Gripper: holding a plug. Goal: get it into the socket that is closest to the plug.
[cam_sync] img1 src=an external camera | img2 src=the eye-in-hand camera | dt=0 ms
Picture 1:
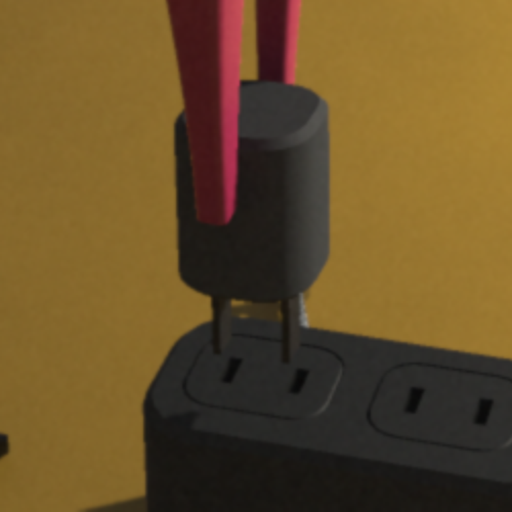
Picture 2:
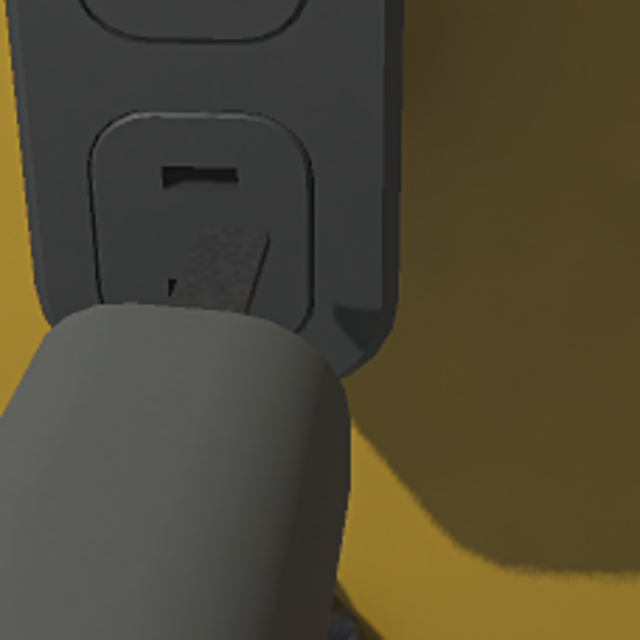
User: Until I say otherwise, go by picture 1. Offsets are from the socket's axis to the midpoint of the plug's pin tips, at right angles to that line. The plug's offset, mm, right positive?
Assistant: -1.3 mm

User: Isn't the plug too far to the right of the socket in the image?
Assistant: No

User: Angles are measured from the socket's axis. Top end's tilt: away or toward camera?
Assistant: away

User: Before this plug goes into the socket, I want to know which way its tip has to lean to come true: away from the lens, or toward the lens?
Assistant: Away from the lens

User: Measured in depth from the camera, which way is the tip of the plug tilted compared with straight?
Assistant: Toward the camera

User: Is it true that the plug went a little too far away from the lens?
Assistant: No

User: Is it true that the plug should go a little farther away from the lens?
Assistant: Yes
